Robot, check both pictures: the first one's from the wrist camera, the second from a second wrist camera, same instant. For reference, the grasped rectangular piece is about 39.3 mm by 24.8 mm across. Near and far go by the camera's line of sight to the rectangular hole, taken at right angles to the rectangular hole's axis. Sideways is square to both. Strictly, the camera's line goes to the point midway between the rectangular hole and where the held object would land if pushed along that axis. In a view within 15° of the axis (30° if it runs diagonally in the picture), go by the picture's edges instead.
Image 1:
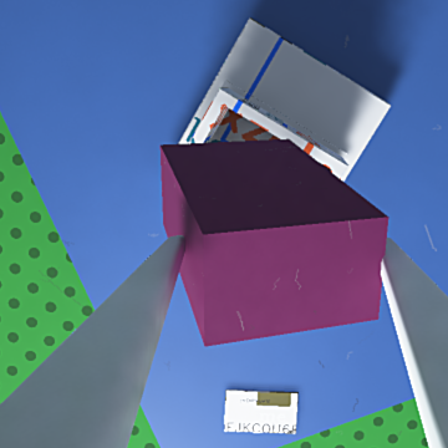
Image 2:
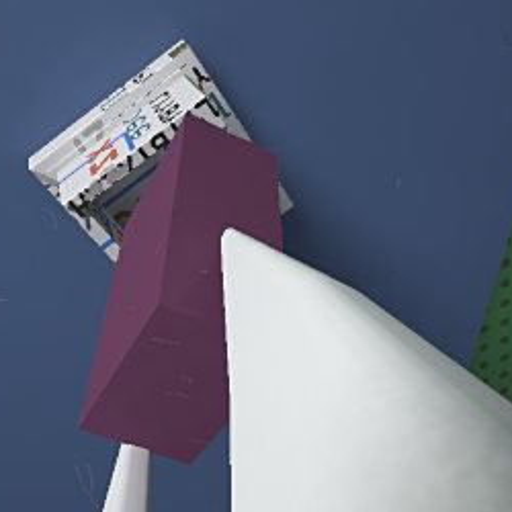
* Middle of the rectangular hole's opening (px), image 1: (258, 172)
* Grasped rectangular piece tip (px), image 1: (226, 181)
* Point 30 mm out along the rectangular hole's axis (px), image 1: (253, 187)
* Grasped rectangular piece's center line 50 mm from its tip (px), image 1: (274, 247)
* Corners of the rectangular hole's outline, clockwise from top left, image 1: (224, 105), (331, 169), (290, 236), (184, 175)
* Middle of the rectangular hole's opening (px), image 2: (170, 197)
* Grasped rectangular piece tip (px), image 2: (196, 193)
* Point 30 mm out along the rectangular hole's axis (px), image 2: (193, 241)
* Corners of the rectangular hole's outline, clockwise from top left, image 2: (83, 206), (202, 116), (252, 188), (140, 271)
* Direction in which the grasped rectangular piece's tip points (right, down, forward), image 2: [0.05, -0.67, 0.74]
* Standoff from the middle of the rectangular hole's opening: 18.1 mm
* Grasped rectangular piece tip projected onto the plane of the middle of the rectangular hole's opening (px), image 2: (182, 170)
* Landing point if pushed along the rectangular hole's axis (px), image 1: (232, 172)
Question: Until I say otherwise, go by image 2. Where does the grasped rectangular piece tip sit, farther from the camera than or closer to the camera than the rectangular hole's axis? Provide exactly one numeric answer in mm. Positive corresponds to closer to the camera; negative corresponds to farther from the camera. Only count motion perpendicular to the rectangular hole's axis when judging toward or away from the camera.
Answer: 5.4
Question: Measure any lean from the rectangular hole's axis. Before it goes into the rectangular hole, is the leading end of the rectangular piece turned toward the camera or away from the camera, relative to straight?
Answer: toward
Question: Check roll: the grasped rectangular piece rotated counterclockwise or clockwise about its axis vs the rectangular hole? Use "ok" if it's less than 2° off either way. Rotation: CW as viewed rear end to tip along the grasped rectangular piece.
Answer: Counterclockwise
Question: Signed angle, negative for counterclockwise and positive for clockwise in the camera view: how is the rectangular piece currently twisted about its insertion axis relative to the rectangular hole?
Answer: -30.4°
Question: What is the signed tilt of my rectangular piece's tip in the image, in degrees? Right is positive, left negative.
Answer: 20.3°
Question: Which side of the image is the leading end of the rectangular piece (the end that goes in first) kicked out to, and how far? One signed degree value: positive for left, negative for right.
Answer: -20.3°
